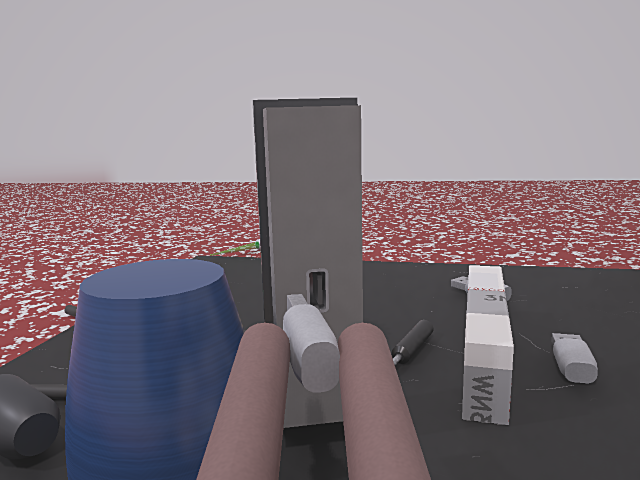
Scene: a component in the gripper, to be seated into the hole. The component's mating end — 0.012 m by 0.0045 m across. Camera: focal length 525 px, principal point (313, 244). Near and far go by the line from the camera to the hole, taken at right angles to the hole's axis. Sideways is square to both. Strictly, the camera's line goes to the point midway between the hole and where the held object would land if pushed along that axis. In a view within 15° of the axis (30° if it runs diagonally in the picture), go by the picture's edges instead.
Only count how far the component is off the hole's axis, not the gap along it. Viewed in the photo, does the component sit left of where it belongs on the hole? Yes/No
Yes
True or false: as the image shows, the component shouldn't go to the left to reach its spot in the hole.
True
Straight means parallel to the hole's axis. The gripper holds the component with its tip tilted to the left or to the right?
The tip is tilted to the left.
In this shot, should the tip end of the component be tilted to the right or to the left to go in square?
It should be tilted to the right.
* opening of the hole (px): (317, 290)
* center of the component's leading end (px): (294, 314)
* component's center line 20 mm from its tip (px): (307, 340)
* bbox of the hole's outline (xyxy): [309, 271, 326, 310]
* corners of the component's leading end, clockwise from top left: (286, 294), (302, 293), (302, 333), (287, 334)
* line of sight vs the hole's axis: 20°
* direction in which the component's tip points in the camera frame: [-0.20, -0.21, 0.96]
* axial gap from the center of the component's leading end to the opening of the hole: 14 mm
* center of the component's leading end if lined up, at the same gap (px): (325, 305)
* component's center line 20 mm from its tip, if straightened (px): (303, 341)
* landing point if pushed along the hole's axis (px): (289, 299)
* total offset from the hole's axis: 9 mm
